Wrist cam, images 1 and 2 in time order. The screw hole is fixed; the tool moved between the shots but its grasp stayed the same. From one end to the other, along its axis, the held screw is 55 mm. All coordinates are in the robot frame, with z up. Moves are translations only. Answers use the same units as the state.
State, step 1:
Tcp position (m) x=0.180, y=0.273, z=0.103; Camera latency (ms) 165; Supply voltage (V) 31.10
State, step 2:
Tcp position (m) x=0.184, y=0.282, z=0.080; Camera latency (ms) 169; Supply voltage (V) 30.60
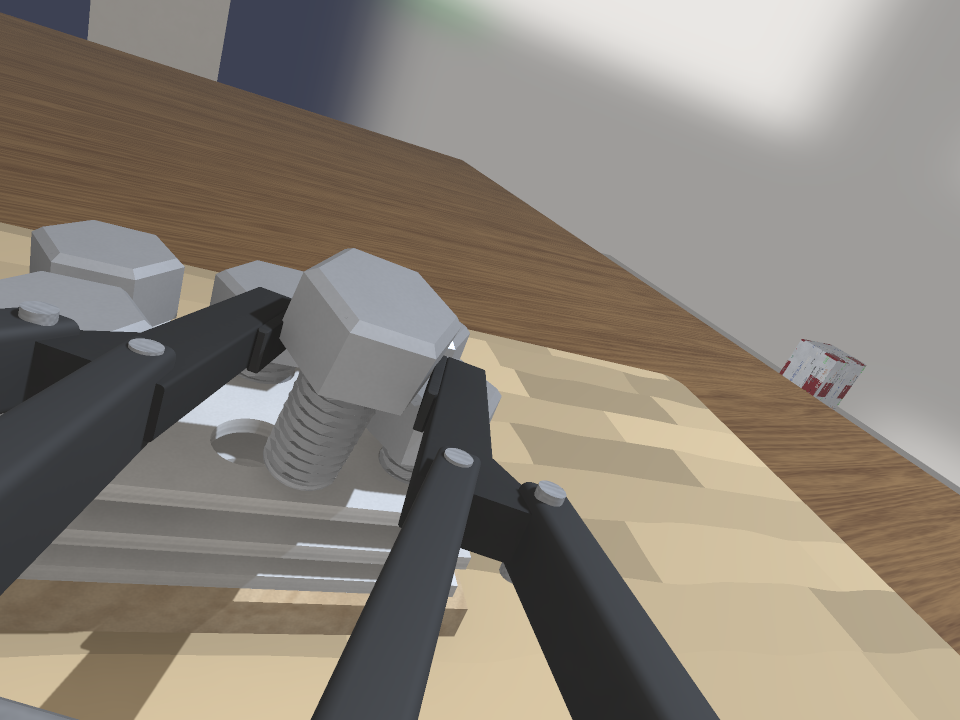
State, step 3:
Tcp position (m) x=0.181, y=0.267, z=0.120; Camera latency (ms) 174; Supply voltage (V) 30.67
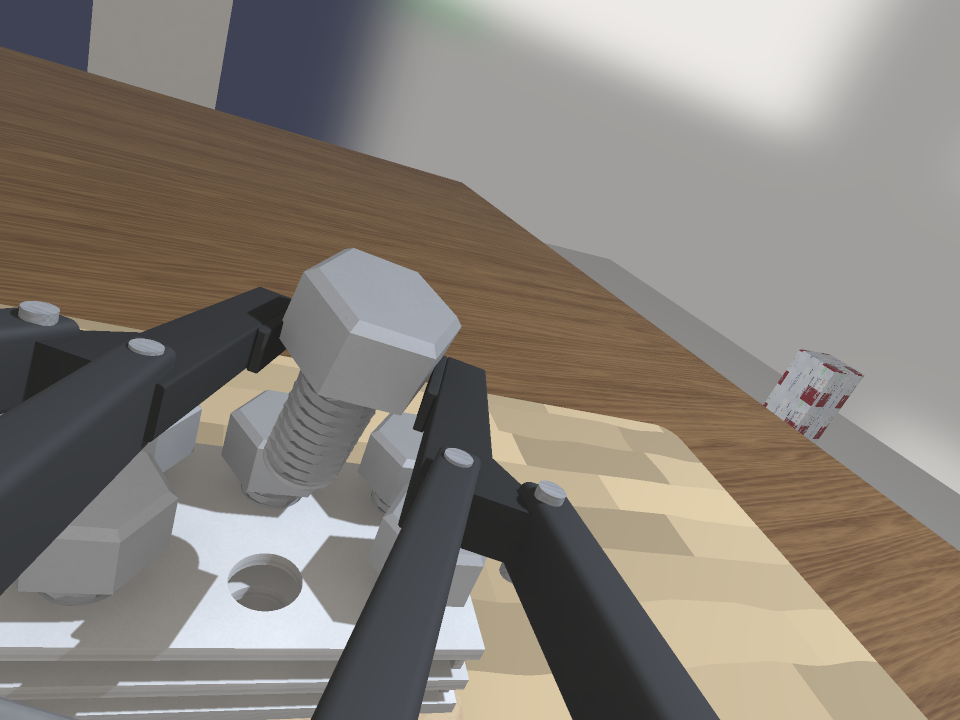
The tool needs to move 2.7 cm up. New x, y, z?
x=0.181, y=0.267, z=0.147
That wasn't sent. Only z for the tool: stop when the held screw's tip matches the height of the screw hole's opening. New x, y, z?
x=0.181, y=0.267, z=0.077
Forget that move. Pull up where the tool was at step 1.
x=0.180, y=0.273, z=0.103
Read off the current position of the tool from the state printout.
x=0.181, y=0.267, z=0.120
